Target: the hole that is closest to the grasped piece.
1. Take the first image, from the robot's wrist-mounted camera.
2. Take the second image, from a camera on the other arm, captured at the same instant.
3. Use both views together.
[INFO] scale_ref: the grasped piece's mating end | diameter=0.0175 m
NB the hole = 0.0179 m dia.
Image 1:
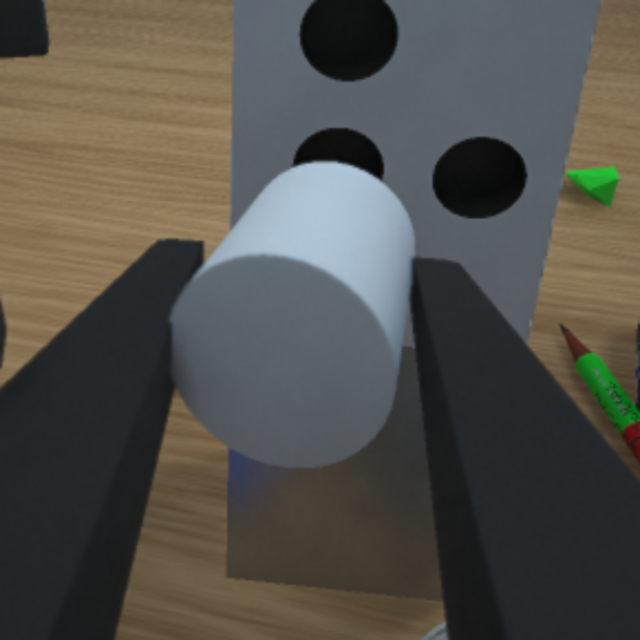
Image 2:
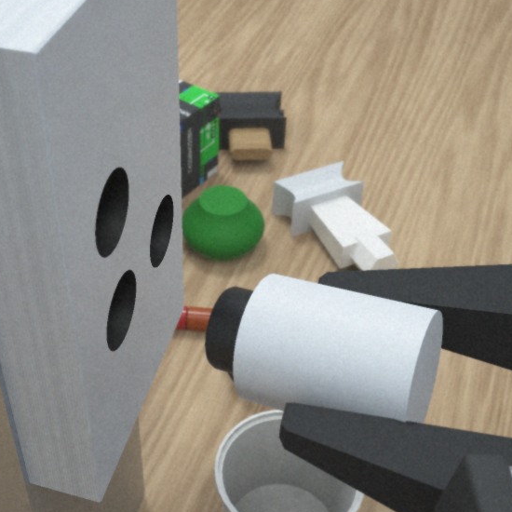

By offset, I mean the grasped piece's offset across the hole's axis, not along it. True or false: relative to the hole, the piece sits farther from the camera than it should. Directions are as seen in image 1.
False
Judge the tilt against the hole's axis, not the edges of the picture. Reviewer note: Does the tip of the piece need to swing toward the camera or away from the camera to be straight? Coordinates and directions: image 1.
The tip needs to swing 9° toward the camera.
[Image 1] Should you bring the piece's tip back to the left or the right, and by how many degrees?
The left, 10°
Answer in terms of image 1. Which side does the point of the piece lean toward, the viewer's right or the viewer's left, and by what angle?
The viewer's right, 10°
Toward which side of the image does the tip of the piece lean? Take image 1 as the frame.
Right
